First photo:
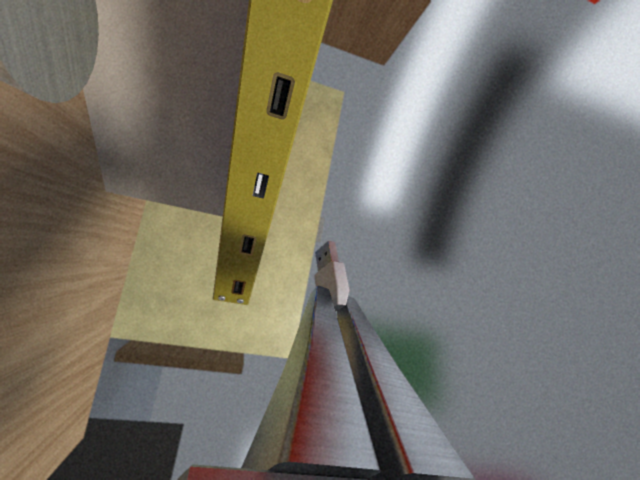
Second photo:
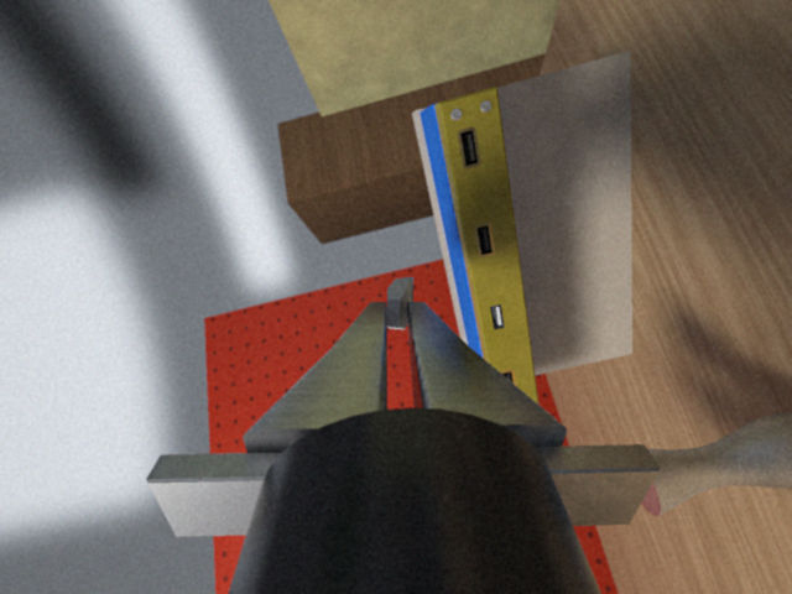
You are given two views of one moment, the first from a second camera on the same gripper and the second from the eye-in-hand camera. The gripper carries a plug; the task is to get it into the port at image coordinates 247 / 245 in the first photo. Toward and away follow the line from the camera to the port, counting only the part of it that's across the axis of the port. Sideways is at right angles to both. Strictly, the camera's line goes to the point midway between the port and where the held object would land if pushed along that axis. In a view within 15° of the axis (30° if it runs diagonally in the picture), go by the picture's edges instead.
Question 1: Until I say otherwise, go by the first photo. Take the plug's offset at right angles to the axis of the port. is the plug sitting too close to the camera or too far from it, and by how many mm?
too close to the camera, 6.6 mm

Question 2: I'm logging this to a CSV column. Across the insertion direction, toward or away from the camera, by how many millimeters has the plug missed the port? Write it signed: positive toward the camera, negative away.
6.6

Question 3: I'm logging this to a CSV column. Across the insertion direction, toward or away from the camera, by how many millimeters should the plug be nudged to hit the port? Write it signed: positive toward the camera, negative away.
-6.6

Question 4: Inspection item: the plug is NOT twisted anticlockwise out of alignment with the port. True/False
True

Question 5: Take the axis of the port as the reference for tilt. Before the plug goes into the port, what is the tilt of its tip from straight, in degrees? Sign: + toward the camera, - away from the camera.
+12°

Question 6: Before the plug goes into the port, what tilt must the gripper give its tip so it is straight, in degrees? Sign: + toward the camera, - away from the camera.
-12°

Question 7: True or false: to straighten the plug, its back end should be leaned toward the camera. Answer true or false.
true

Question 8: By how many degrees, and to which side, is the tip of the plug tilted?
9° to the left

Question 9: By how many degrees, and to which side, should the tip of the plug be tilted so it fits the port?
9° to the right

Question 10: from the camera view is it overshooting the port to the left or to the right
to the right

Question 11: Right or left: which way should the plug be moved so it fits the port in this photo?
left

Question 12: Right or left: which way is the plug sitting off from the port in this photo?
right
